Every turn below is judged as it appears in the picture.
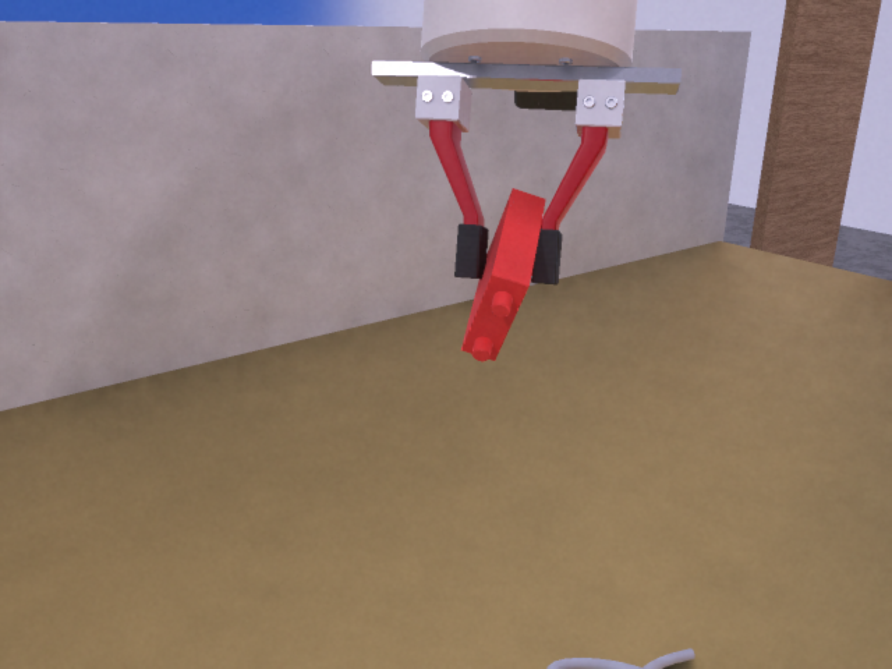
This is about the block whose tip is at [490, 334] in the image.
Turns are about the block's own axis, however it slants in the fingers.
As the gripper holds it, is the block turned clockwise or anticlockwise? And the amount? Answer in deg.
19 degrees clockwise
